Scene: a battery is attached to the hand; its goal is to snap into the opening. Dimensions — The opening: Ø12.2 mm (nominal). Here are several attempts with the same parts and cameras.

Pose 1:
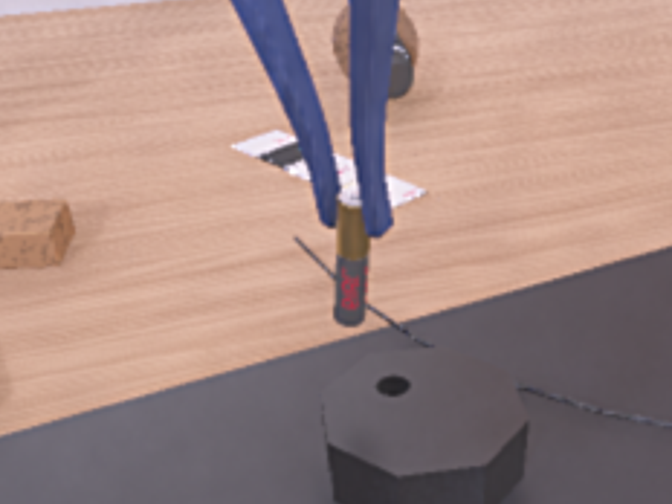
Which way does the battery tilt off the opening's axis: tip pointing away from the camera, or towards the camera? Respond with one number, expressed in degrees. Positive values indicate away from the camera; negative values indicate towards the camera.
5.4
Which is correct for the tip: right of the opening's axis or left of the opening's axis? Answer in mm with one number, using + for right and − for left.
-13.6
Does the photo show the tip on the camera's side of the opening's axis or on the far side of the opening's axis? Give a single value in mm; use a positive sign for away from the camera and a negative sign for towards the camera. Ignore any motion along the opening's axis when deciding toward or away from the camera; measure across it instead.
2.3
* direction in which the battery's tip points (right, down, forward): [-0.10, 0.69, 0.72]

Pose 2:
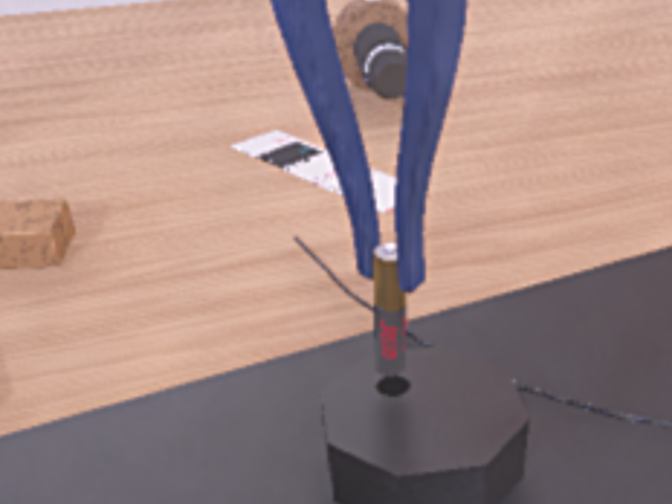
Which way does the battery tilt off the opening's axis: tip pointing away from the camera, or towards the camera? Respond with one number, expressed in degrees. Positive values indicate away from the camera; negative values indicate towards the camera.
1.2
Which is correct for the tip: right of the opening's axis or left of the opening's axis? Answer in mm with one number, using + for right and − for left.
-0.8
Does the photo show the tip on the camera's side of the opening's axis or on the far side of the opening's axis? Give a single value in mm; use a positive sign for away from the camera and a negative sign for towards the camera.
-1.2
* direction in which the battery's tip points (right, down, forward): [-0.02, 0.74, 0.67]

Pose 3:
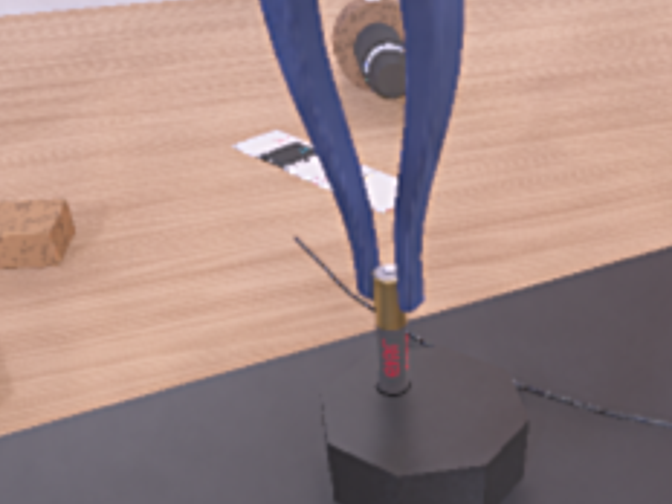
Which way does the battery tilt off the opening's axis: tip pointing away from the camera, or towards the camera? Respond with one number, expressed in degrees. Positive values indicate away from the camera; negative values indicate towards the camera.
0.0
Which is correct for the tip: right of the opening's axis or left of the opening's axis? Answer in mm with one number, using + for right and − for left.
0.0
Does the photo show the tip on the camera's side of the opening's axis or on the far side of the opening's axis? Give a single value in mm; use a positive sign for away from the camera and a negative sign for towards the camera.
0.0
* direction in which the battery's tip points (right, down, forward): [0.01, 0.75, 0.66]

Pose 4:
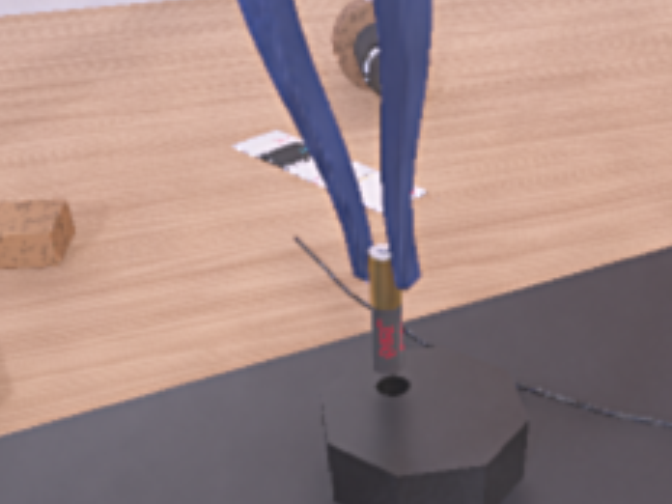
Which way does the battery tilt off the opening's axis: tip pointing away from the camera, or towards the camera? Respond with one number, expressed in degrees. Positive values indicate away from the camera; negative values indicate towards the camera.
0.0
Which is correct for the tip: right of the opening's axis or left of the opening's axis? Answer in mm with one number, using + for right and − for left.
-1.4
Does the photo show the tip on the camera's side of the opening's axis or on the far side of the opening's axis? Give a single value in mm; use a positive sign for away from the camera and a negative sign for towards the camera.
1.6
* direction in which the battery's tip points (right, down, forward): [0.01, 0.75, 0.66]

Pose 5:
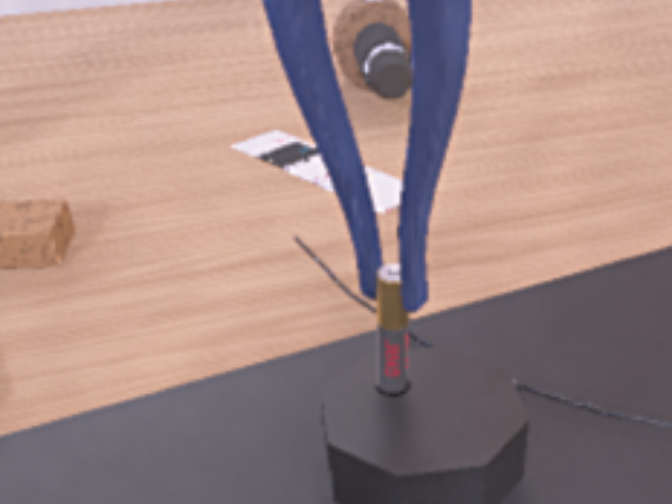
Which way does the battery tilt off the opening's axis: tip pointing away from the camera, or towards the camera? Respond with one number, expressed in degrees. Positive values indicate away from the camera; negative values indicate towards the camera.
1.5
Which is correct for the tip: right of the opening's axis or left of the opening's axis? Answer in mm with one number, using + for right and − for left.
-0.3
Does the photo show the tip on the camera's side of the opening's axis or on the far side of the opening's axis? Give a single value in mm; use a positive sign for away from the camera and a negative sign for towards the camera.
-0.3
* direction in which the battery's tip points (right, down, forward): [-0.03, 0.74, 0.67]
